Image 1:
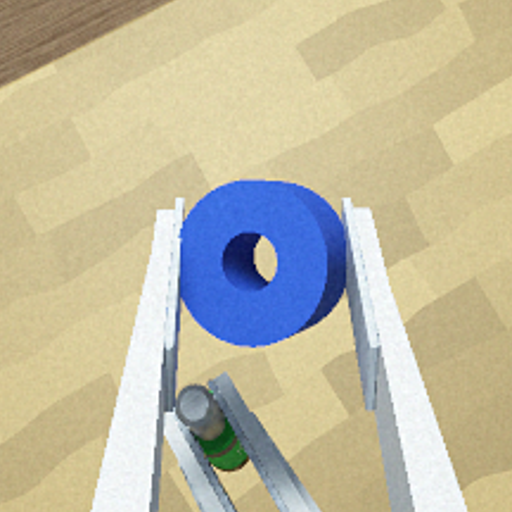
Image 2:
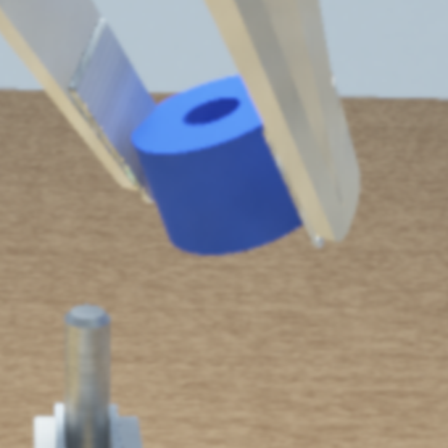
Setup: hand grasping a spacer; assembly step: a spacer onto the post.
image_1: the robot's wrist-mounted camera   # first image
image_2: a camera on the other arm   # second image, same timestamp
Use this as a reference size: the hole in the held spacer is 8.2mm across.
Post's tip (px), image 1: (194, 404)
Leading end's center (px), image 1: (279, 256)
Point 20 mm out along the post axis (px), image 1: (181, 390)
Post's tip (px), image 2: (87, 311)
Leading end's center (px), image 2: (246, 212)
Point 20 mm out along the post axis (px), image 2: (88, 168)
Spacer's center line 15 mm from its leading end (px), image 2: (213, 117)
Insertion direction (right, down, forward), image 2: [0.00, 0.96, 0.28]
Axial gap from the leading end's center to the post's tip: 10.4 mm
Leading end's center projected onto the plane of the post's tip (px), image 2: (243, 281)
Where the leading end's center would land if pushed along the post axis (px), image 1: (280, 270)
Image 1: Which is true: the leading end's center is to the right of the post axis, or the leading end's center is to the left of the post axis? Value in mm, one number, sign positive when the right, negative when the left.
13.6
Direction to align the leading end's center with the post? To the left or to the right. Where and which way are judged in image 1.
Left
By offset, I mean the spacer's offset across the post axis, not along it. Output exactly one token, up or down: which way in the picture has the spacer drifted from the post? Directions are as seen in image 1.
up
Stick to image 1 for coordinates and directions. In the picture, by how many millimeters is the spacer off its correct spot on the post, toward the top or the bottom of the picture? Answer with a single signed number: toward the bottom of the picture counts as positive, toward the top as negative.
-20.2 mm
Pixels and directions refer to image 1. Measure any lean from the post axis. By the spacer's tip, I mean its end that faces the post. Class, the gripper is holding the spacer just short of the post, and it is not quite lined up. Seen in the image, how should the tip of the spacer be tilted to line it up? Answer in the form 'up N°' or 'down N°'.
down 14°
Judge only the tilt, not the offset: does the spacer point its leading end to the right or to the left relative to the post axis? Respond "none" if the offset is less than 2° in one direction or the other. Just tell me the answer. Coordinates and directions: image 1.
Right
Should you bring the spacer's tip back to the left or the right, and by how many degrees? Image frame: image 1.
The left, 15°
